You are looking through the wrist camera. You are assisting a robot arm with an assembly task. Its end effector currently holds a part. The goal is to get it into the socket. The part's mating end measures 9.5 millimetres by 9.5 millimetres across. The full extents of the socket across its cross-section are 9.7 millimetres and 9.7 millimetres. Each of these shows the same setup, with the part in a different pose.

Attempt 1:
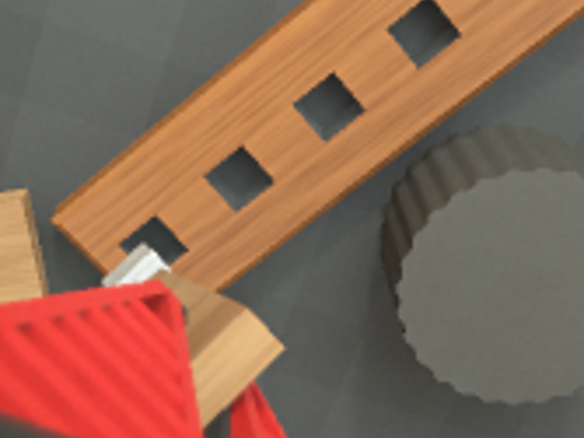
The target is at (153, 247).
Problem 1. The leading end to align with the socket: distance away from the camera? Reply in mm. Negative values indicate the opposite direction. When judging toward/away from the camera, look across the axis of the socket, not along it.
4
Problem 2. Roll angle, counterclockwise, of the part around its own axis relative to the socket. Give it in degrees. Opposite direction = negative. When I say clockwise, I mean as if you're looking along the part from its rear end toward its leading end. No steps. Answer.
0
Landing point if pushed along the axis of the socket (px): (152, 227)

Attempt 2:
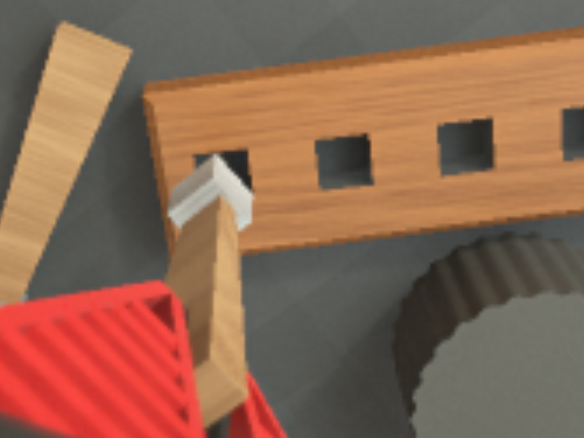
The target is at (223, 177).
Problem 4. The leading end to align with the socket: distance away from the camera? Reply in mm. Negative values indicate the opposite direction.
2
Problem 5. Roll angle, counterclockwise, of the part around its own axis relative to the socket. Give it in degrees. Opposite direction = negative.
33
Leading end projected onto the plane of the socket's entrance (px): (214, 166)

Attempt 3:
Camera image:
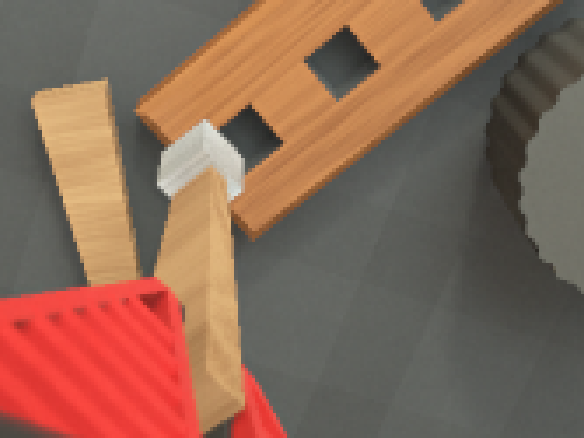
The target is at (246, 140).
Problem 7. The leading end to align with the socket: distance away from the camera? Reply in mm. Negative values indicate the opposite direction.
2
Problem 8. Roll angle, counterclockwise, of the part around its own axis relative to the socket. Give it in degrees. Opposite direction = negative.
0
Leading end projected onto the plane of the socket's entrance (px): (205, 128)

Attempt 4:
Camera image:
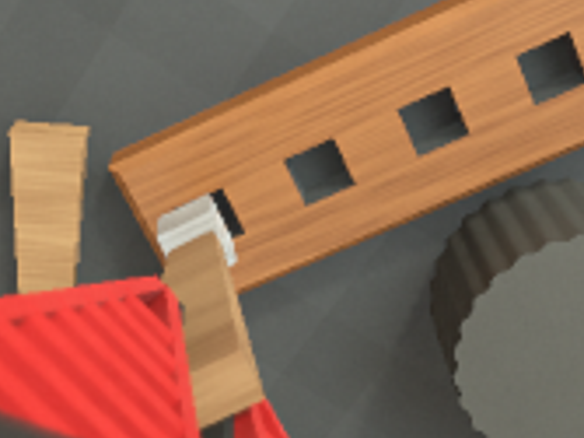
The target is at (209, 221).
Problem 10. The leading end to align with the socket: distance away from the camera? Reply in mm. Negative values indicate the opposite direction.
3
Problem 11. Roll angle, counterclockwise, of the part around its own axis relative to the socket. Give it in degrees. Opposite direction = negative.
0
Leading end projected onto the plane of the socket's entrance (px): (199, 206)

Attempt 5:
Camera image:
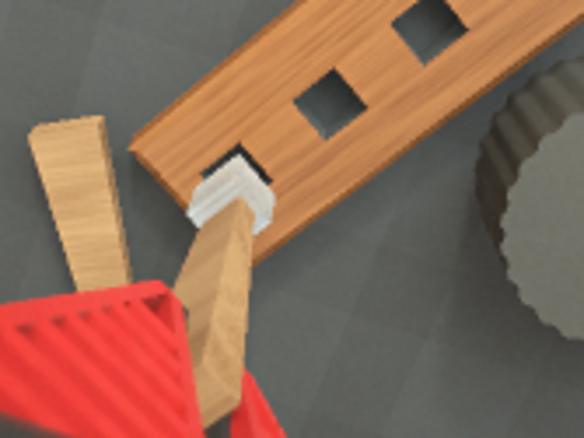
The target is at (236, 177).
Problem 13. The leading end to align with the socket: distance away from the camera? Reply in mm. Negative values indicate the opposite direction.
3
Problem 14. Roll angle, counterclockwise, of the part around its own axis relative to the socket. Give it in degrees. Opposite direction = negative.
0
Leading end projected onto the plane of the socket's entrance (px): (239, 160)

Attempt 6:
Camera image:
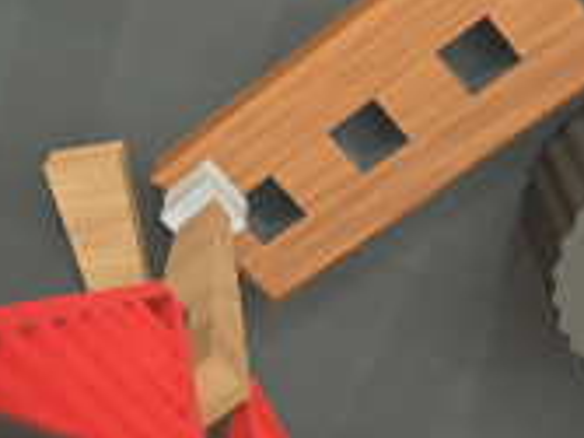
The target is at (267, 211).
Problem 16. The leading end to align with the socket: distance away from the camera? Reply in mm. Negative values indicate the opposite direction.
2
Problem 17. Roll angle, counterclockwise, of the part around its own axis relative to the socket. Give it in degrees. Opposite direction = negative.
0
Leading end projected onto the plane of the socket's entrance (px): (206, 190)

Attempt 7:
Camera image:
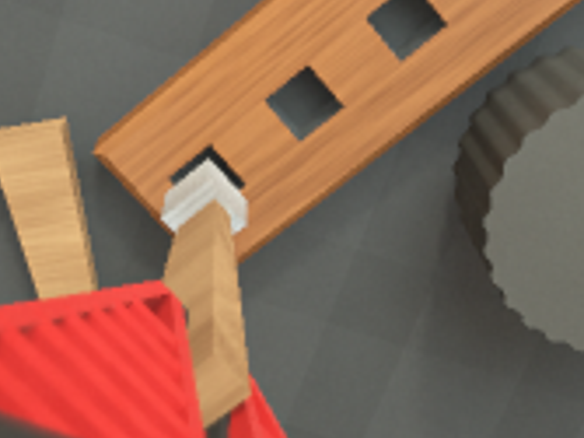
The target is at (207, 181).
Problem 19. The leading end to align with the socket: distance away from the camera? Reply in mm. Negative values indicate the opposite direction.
0
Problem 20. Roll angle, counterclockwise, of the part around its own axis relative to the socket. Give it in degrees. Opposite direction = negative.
0
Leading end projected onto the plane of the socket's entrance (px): (207, 181)

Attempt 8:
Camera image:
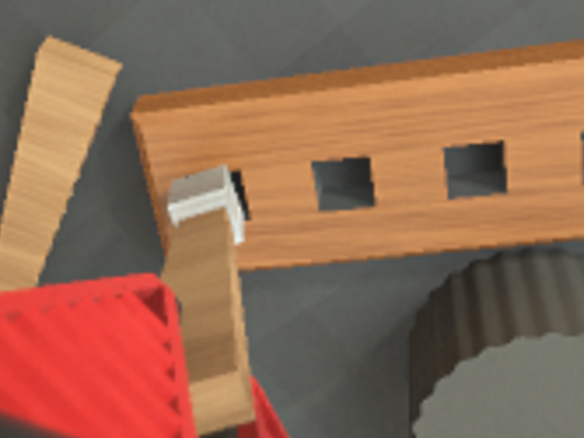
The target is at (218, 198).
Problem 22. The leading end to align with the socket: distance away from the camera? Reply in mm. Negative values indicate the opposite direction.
1
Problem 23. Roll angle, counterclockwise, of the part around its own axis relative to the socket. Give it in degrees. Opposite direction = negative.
8
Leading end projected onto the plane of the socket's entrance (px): (210, 188)
